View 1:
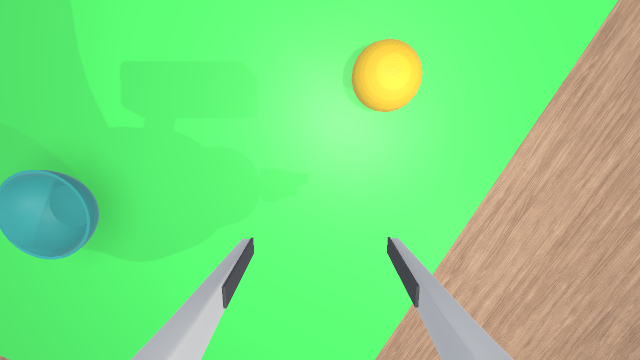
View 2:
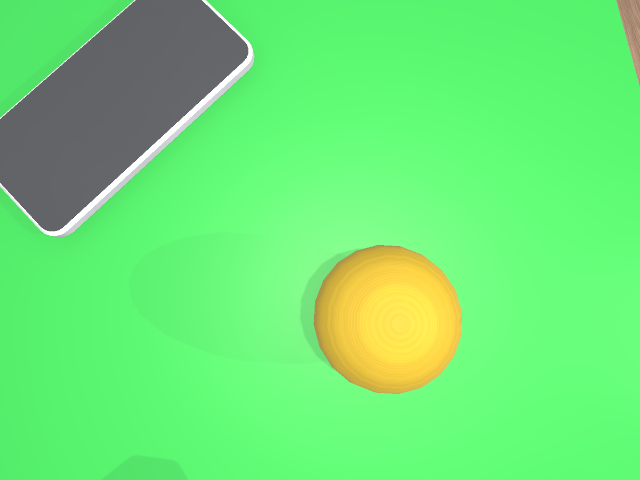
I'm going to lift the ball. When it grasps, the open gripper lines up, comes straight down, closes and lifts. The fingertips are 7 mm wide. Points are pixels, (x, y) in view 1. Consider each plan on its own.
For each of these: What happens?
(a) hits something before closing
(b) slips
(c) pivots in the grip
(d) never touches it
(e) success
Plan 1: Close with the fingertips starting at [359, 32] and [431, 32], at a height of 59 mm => d
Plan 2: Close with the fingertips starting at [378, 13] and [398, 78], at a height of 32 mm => a
